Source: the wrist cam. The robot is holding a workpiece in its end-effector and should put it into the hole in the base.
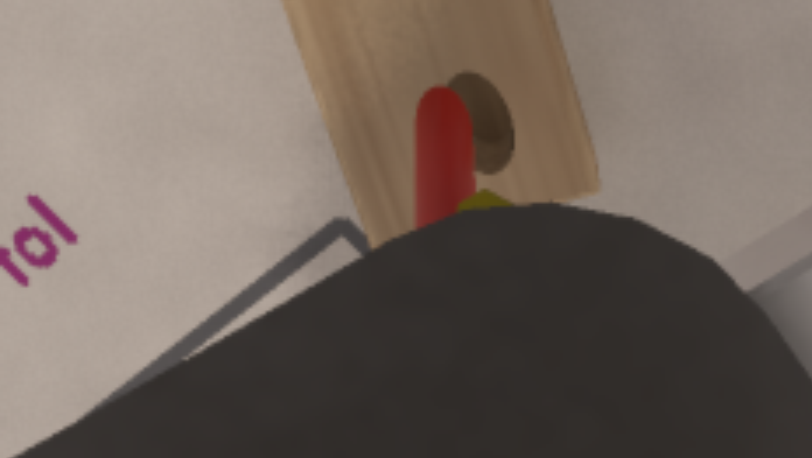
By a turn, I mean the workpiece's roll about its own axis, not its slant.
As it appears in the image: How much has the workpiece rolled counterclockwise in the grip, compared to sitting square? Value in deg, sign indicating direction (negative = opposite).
-28
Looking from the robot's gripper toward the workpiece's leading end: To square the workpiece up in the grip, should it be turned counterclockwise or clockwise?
counterclockwise
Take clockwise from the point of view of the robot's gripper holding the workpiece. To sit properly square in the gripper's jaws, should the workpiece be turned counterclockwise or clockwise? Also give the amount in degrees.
counterclockwise, 28°
